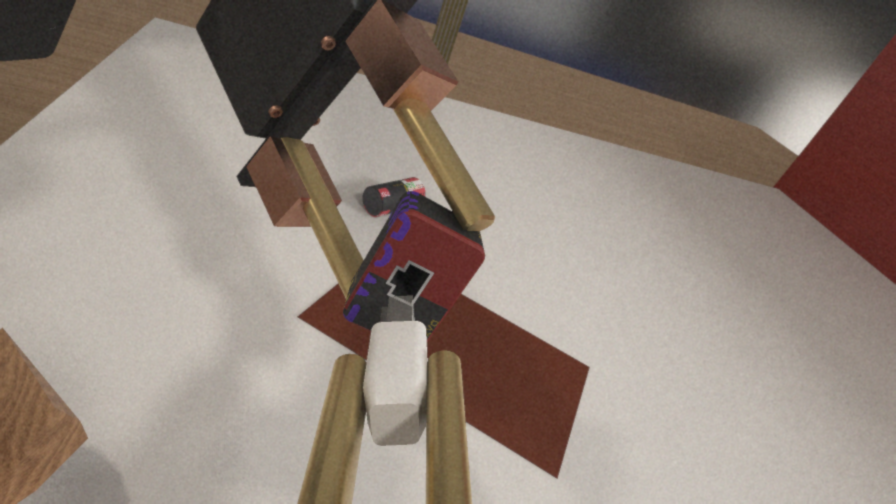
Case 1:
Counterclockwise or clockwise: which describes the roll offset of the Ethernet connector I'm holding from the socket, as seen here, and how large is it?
Counterclockwise, 32°.

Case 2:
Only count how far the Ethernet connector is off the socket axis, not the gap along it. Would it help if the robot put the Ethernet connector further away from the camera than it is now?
No

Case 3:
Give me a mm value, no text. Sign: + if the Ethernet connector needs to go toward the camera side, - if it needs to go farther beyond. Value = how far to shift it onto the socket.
3.1

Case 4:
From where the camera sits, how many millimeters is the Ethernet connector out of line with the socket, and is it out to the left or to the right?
1.8 mm, to the left
